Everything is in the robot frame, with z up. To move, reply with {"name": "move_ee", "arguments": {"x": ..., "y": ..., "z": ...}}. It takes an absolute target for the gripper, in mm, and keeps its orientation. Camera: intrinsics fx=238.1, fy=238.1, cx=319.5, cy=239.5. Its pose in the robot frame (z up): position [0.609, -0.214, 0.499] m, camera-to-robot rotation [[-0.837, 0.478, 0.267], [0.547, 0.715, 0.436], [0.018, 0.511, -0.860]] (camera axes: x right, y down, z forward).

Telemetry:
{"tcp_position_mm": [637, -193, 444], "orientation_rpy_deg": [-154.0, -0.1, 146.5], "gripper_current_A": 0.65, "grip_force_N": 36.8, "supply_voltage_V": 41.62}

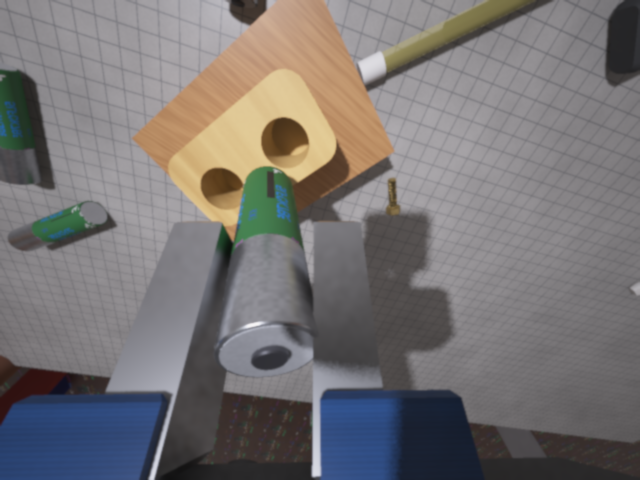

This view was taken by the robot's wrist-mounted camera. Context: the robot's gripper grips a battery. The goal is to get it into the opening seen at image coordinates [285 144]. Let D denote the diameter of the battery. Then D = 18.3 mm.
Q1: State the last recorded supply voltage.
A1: 41.62 V
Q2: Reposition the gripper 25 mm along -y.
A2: {"name": "move_ee", "arguments": {"x": 637, "y": -218, "z": 444}}
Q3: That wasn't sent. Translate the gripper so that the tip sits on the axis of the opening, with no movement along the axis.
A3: {"name": "move_ee", "arguments": {"x": 624, "y": -202, "z": 444}}
